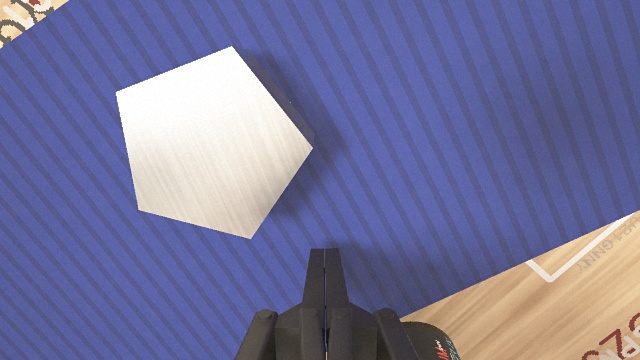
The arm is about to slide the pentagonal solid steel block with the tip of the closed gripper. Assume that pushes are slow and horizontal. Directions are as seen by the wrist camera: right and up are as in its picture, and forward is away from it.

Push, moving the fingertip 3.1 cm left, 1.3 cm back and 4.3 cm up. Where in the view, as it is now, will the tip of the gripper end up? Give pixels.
(253, 176)

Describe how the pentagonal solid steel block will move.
It slides along with almost no turn.
